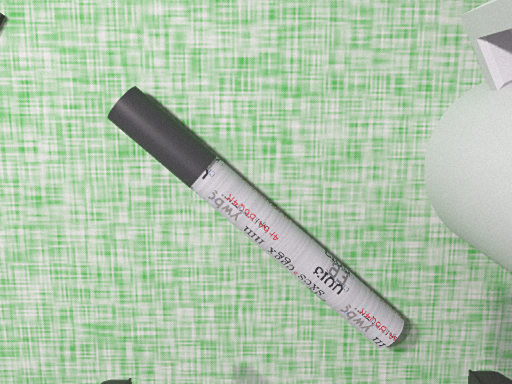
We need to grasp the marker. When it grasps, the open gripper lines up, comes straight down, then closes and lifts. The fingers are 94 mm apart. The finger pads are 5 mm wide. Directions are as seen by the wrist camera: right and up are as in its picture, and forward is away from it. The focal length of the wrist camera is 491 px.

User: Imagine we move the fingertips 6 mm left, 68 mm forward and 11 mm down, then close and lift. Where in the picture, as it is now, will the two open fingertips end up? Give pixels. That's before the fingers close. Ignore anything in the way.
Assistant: (158, 347) and (382, 341)

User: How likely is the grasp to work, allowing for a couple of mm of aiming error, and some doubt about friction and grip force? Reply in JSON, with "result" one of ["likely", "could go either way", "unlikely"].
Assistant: {"result": "unlikely"}
